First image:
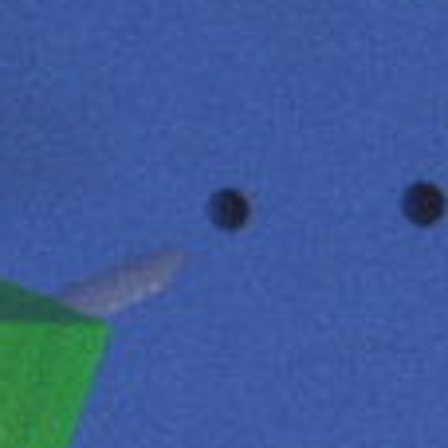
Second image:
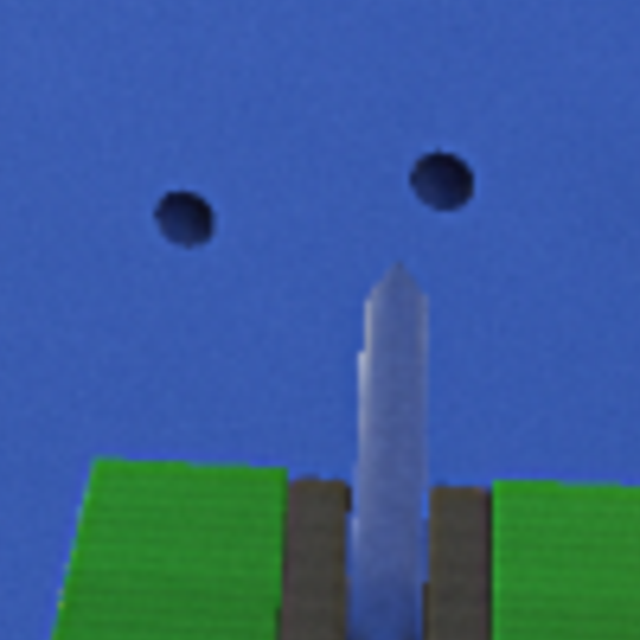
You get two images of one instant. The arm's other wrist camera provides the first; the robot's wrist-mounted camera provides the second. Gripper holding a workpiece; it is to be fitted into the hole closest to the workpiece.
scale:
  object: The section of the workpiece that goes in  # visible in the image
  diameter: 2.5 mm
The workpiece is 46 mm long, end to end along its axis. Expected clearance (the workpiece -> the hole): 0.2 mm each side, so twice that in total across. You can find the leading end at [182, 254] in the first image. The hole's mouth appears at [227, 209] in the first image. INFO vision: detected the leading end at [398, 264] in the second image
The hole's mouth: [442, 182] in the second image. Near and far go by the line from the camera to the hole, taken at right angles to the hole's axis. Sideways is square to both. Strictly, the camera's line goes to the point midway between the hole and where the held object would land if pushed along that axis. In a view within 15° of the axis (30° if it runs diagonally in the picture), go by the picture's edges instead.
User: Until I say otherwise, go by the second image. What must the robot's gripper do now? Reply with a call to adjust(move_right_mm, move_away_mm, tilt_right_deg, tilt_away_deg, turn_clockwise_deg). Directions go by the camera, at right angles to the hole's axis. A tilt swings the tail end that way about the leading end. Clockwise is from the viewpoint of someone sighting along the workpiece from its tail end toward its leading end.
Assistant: adjust(-0.1, 0.5, -12, 7, 0)
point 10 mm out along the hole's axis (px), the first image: [183, 255]
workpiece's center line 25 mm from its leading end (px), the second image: [385, 597]
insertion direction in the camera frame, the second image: [0.33, -0.35, 0.88]
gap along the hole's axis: 8.9 mm
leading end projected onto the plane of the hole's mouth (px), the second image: [449, 174]
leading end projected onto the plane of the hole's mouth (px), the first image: [221, 214]
